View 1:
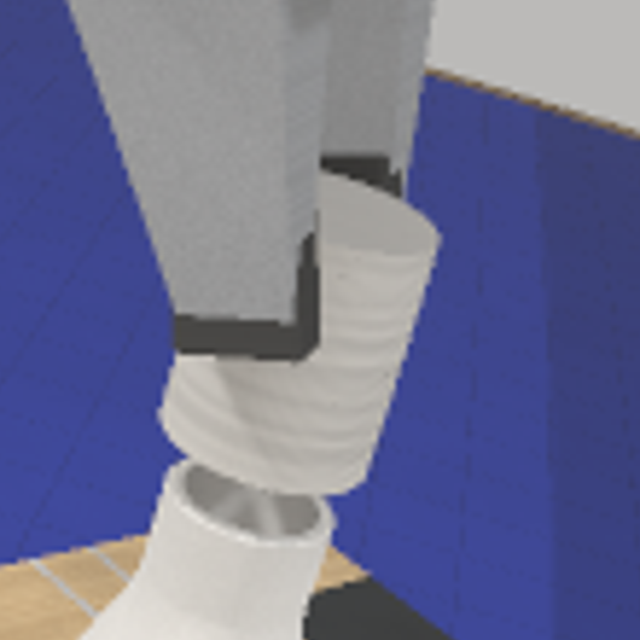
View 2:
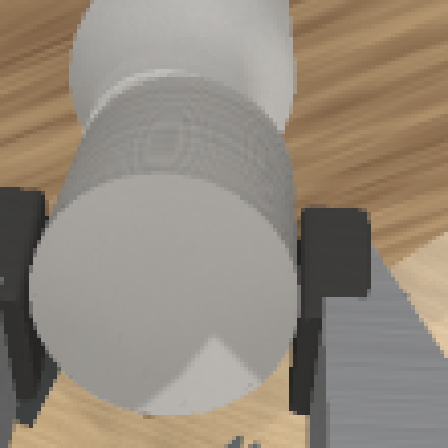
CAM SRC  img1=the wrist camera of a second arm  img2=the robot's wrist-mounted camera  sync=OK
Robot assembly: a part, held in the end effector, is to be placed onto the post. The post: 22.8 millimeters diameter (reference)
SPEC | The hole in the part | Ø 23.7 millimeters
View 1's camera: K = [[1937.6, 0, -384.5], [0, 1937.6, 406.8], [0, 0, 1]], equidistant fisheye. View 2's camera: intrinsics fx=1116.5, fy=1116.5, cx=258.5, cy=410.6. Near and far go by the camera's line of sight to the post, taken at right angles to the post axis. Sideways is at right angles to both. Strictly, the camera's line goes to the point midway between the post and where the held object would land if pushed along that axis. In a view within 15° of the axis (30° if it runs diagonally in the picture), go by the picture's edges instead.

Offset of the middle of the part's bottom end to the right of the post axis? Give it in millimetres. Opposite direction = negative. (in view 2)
2.7
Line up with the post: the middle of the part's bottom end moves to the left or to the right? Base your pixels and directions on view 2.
left
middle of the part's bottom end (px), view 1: [263, 442]
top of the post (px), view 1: [251, 497]
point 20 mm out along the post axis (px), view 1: [292, 358]
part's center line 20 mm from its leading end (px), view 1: [306, 297]
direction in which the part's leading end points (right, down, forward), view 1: [-0.12, 0.88, 0.46]
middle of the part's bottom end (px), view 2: [184, 184]
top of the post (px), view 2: [167, 157]
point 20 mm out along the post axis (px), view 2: [156, 218]
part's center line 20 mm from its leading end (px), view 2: [173, 252]
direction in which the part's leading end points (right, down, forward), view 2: [0.01, -0.54, 0.84]
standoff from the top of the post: 9.2 mm
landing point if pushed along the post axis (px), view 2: [188, 158]
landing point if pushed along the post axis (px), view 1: [244, 504]
